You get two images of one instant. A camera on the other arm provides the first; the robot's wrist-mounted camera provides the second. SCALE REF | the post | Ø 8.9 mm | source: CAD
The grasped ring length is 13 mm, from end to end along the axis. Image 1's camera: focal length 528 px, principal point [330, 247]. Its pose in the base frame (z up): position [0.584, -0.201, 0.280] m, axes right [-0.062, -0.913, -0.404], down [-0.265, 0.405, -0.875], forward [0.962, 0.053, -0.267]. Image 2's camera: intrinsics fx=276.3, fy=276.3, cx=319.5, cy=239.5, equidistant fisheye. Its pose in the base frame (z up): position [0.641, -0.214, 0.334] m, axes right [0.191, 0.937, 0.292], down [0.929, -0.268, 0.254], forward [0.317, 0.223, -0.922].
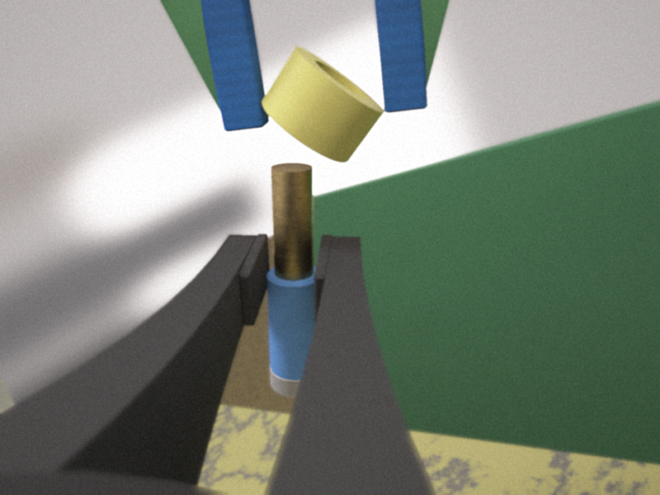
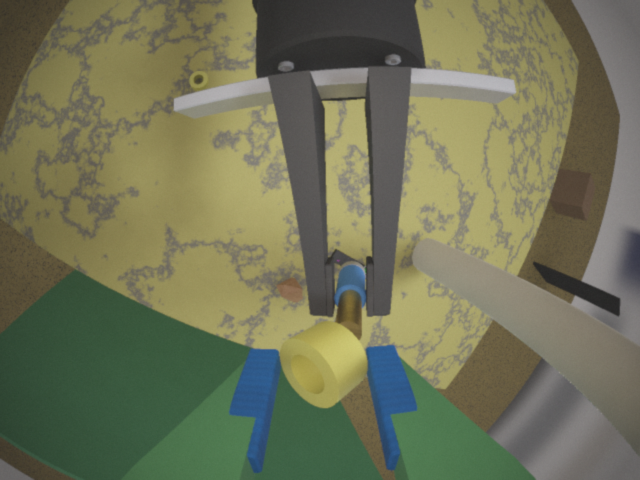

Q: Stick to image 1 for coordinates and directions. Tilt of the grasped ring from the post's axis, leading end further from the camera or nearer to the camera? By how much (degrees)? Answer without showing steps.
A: further, 7°
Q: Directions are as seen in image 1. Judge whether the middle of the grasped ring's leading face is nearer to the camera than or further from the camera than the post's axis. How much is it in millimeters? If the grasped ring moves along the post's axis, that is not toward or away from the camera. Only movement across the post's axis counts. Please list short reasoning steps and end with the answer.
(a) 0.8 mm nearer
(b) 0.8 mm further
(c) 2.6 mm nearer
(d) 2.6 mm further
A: Image 1: leading end at [305, 131], post at [291, 166]
Image 2: leading end at [337, 353], post at [347, 333]
Let g be the gap along the axis, d the offset away from image 1's camera, and s the offset to the right in image 1
s ≈ 3.1 mm
In image 1 it looks 7.2 mm out along the axis: 0.97 g + 0.23 d = 7.2
In image 2 it looks 6.3 mm out along the axis: 0.54 g + 0.82 d + 0.16 s = 6.3
Solving: g = 6.8 mm, d = 2.6 mm
Answer: d
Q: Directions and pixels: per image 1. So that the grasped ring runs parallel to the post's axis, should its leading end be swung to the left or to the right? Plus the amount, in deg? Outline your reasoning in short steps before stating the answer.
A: Leading end at [305, 131]
10 mm back along its center line: [333, 91]
If it were straight, that would be at [305, 81]
The difference has a component of 27.8 px to the right
At about 4.96 px/mm, that's 27.8 / 4.96 = 5.6 mm
Its rear end leans asin(5.6 / 10) = 34° that way, so its leading end points to the left
Answer: right, 34°
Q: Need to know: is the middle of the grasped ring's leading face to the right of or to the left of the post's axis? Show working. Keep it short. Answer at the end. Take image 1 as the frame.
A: Leading end at [305, 131], post at [291, 166]
Gap along the axis ≈ 6.8 mm
Pushed straight on, it lands at [306, 163]
Its miss has a component of 14.5 px to the right
Scale that way ≈ 4.75 px/mm
Offset = 14.5 / 4.75 = 3.1 mm
Answer: right
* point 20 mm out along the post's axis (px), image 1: [289, 65]
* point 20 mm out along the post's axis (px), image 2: [344, 375]
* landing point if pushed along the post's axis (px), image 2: [339, 341]
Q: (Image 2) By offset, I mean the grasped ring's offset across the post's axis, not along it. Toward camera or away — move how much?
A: 3.2 mm toward the camera.
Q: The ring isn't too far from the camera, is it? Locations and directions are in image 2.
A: Yes, it is.
